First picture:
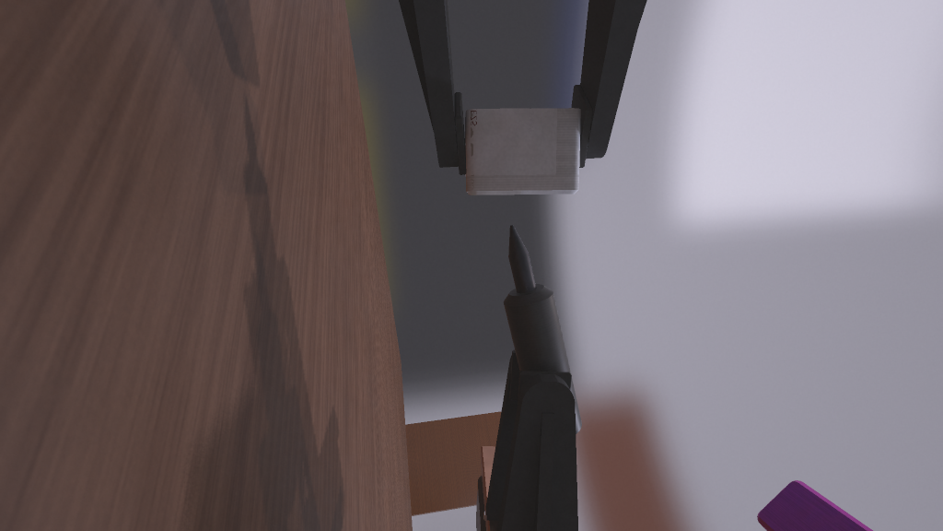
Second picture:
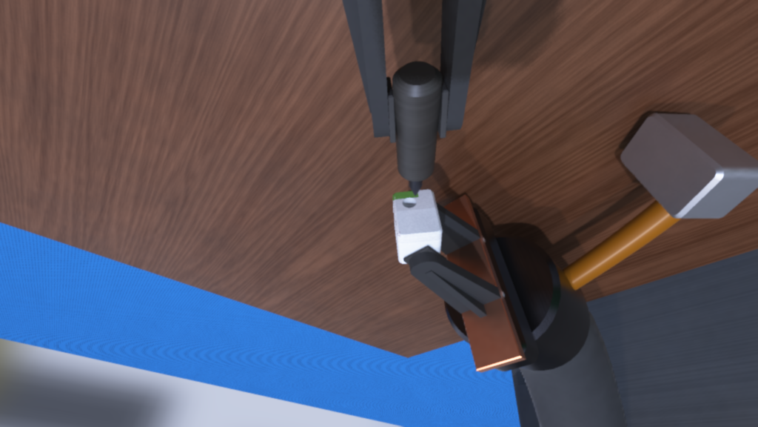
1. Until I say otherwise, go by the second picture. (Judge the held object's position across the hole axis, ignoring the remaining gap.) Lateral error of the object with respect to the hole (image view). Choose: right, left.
Right

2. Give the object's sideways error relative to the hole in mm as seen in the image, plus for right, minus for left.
+2.6 mm

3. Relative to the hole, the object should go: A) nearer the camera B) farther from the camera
B

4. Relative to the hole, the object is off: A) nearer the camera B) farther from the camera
A

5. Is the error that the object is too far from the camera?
No

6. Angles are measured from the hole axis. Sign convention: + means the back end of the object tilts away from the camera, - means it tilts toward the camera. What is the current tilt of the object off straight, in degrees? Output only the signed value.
-13

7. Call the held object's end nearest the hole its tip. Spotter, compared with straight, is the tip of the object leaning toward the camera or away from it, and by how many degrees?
Away from the camera, 13°

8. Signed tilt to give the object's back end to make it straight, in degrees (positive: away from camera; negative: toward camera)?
+13°
